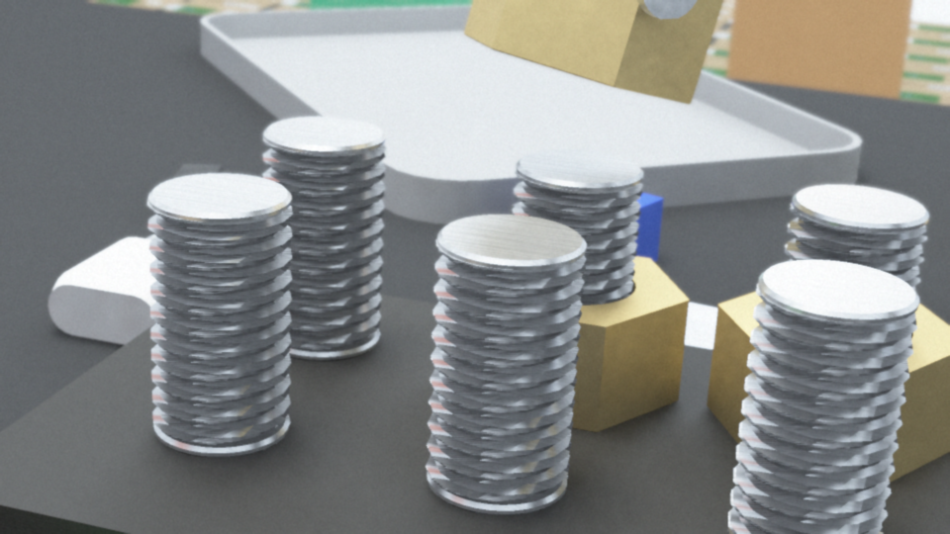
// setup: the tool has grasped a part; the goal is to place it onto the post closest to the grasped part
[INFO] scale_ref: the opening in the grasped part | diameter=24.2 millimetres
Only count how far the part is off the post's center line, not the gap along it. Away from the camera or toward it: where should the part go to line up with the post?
Toward it

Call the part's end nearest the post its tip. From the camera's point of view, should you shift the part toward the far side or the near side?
The near side

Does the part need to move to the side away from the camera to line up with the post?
No

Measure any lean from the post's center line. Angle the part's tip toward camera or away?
away

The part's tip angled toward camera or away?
toward

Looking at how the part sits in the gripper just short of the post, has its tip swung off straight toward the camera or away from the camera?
Its tip has swung 9° toward the camera.

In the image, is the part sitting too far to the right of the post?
No

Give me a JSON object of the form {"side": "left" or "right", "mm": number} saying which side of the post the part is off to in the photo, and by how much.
{"side": "left", "mm": 2.2}

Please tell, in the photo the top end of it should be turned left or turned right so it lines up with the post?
left
